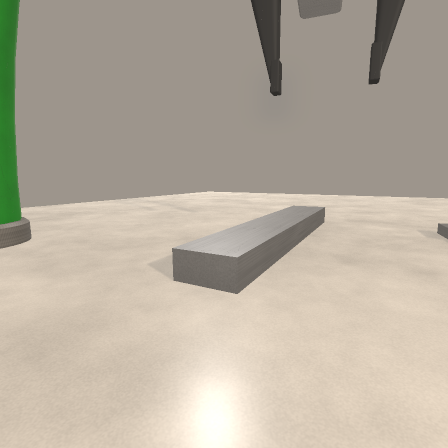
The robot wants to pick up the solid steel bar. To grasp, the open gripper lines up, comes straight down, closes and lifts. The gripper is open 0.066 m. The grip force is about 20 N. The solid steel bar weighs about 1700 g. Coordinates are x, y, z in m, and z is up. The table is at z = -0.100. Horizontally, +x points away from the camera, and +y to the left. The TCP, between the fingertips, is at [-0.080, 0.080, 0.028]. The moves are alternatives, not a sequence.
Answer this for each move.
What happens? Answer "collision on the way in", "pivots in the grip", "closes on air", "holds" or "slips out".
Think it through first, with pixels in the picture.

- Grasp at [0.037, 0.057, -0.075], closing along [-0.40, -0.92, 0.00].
Open fingertips: [278, 202] and [332, 204]
Their height above the table: 0.025 m
Way in: clear.
Between the pads: nothing. They close 0.006 m short of it.
Answer: closes on air

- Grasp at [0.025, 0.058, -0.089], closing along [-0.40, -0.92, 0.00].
Open fingertips: [278, 214] and [334, 217]
Their height above the table: 0.011 m
Way in: clear.
The fingers overlap it by 0.008 m from their tips.
Width at the pads: 0.042 m
Once gripped, the pads press on it about 5° from head-on.
Weight: about 1700 g
Center of mass: [277, 230], 0.095 m horizontally from the middle of where it's gripped
That's more twist than the pads can resist.
Answer: pivots in the grip
